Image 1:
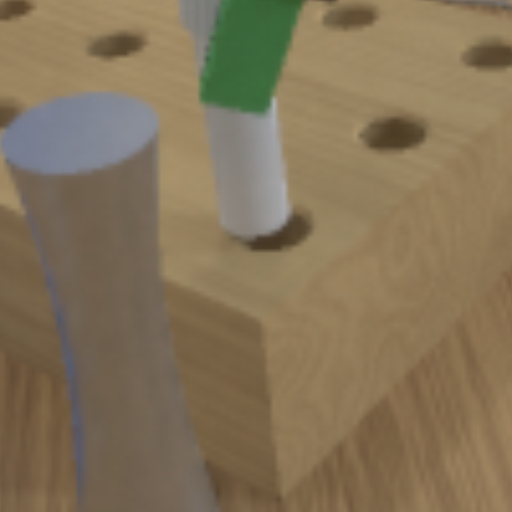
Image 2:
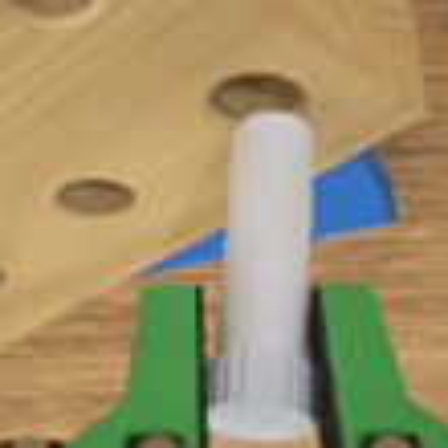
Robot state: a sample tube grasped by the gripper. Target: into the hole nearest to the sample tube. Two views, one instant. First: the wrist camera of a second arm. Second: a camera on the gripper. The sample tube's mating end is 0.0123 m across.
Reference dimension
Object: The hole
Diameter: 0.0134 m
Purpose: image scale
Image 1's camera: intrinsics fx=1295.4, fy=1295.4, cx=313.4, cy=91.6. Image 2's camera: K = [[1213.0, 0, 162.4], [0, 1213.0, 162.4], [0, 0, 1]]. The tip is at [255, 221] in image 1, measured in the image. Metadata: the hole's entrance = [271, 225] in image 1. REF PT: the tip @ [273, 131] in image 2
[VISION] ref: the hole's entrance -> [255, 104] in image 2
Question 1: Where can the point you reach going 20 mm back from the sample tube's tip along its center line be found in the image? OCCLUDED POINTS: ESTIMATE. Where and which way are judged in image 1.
[241, 119]
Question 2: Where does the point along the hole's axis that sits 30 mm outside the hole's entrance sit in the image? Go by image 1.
[257, 80]
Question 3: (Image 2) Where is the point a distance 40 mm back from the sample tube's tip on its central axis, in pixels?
[259, 378]
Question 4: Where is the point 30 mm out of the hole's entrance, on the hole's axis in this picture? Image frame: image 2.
[264, 279]
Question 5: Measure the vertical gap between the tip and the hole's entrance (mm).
3.2 mm
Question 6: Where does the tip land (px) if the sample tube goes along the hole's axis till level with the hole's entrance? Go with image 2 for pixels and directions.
[272, 114]
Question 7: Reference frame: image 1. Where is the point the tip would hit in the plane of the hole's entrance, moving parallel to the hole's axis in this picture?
[257, 235]
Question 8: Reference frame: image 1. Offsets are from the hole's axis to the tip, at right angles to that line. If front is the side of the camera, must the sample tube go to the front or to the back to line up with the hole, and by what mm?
To the back, 2.8 mm.
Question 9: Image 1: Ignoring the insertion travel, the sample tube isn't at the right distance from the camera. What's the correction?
Move it farther from the camera.
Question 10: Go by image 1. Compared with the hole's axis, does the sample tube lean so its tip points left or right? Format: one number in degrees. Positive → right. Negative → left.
2
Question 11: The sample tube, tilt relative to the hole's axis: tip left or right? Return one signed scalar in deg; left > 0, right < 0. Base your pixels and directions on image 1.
-2
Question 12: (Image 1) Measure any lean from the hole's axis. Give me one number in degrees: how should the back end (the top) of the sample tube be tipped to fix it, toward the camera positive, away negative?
+5°
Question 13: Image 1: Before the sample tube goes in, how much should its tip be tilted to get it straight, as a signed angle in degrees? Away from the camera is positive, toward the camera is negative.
+5°
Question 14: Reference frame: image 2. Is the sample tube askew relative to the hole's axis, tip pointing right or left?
Right
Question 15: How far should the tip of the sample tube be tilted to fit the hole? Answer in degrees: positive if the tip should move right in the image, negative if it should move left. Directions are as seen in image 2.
-6°
